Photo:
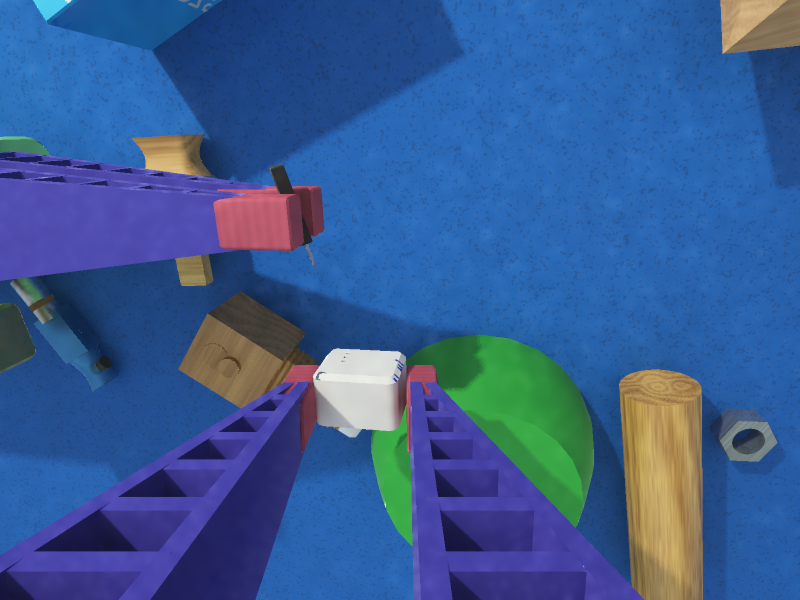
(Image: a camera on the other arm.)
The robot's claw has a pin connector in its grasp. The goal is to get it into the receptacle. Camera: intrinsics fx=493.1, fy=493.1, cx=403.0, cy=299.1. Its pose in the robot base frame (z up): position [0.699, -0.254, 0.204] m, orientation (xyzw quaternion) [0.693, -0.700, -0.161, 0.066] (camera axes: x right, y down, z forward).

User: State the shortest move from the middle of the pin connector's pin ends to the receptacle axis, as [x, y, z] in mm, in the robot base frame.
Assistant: [-0.2, -9.1, 5.7]

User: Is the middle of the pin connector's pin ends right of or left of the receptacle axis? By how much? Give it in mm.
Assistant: 7.1 mm left

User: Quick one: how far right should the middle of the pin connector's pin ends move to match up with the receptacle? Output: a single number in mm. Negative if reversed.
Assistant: +7.1

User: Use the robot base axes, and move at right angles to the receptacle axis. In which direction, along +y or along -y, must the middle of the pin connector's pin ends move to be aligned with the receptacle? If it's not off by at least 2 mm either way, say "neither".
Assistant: -y

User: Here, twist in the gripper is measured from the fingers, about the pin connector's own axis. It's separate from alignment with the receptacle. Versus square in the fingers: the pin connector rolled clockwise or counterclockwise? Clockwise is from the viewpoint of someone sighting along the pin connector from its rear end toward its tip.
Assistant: Counterclockwise

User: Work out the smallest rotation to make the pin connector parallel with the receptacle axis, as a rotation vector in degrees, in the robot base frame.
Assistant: [0, 6, -15]

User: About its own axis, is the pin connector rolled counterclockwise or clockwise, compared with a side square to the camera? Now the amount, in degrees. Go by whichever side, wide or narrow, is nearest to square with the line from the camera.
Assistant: 3 degrees counterclockwise

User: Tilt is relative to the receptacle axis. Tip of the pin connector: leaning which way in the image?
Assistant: Right

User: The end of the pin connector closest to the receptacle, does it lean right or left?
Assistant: It leans right.

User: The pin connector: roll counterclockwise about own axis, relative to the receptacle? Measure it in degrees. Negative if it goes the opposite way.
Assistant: +27

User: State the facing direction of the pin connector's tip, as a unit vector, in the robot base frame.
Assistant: [-0.96, -0.24, -0.11]

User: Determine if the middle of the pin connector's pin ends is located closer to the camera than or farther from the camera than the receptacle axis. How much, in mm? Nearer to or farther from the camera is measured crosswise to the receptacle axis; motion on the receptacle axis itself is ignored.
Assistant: 8.1 mm farther

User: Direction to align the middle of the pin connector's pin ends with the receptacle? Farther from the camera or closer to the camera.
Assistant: Closer

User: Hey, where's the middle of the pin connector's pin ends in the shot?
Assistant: (314, 265)

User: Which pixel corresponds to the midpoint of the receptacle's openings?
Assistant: (345, 357)

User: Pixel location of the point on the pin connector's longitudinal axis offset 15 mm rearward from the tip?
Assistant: (295, 216)

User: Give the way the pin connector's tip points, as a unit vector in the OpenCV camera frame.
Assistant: [0.28, 0.88, 0.38]

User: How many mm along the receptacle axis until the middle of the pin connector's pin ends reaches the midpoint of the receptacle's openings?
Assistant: 26.3 mm

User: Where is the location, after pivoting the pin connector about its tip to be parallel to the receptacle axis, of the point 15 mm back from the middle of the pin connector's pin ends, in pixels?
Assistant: (309, 213)

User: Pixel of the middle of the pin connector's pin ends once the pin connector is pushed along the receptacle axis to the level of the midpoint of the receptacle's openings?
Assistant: (321, 347)
